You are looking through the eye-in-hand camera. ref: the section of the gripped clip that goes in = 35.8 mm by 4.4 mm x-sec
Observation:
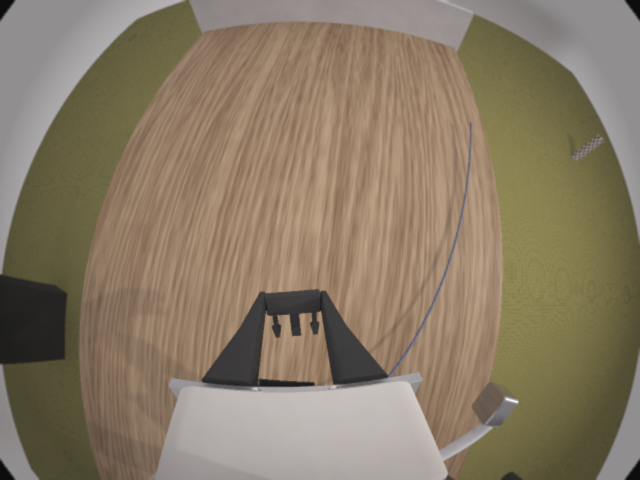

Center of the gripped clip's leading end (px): (296, 334)
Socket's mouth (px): (286, 384)
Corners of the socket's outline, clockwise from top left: (261, 380), (312, 383), (313, 388), (260, 384)
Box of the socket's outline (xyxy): [260, 380, 313, 388]
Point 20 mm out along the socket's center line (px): (288, 364)
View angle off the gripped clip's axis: 57°
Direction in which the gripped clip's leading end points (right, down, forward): [0.05, 0.98, 0.20]
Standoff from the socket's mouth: 22.8 mm
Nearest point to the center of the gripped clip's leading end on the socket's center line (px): (289, 360)
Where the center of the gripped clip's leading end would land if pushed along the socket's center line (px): (294, 357)
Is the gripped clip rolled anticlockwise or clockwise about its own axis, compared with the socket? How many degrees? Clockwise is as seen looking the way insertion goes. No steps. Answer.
0°
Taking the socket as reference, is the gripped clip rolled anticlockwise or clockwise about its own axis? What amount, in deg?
0°
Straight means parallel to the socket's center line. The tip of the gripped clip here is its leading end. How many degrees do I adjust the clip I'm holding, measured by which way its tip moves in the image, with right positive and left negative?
-11°
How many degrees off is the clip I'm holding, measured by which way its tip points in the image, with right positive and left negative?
11°
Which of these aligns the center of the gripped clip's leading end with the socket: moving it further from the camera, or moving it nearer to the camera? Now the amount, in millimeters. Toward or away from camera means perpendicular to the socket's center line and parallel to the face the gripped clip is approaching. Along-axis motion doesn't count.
Nearer, 32.6 mm
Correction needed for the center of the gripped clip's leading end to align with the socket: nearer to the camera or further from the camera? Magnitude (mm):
Nearer, 32.6 mm
